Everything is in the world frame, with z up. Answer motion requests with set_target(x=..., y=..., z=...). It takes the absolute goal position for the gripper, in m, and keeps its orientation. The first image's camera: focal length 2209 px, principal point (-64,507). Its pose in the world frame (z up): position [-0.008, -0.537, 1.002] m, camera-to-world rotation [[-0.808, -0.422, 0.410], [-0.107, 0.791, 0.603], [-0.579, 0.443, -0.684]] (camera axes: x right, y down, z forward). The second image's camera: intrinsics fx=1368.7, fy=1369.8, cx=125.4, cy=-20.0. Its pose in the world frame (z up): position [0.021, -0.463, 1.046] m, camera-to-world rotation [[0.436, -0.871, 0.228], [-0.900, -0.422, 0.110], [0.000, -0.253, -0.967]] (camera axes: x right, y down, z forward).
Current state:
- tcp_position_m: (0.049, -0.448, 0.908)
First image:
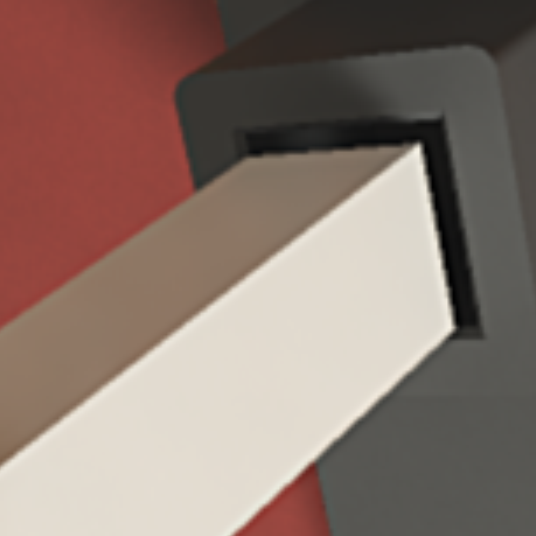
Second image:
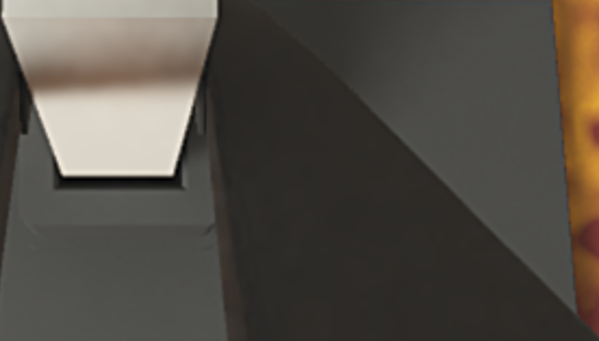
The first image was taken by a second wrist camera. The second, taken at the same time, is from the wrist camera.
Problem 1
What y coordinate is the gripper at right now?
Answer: -0.448 m
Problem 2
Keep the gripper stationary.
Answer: set_target(x=0.049, y=-0.448, z=0.908)
